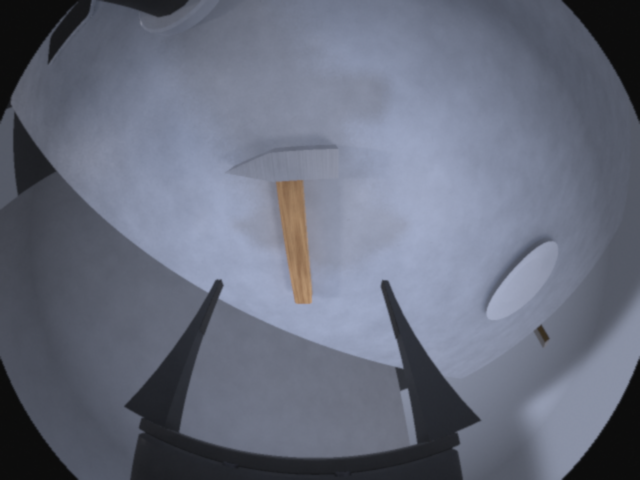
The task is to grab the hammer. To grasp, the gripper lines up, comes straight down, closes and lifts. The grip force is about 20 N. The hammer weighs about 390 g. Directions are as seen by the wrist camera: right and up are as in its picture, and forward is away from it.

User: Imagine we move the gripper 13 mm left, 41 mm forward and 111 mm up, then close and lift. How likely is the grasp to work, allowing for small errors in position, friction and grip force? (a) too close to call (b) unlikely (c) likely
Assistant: b

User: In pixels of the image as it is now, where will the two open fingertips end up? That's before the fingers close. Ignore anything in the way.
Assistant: (235, 142) and (347, 138)

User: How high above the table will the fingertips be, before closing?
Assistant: 8 mm

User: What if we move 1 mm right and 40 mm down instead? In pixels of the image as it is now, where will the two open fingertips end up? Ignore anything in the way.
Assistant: (230, 340) and (379, 342)

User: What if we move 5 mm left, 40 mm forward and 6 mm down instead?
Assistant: (239, 280) and (360, 280)

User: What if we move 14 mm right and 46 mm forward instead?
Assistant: (263, 272) and (381, 271)

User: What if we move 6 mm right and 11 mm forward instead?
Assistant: (237, 279) and (385, 279)

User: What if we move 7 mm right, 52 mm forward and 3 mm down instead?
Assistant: (257, 274) and (371, 273)

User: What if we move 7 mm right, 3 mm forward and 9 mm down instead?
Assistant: (235, 296) and (389, 295)

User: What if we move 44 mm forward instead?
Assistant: (246, 272) and (365, 272)

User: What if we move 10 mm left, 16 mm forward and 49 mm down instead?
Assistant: (226, 340) and (357, 344)
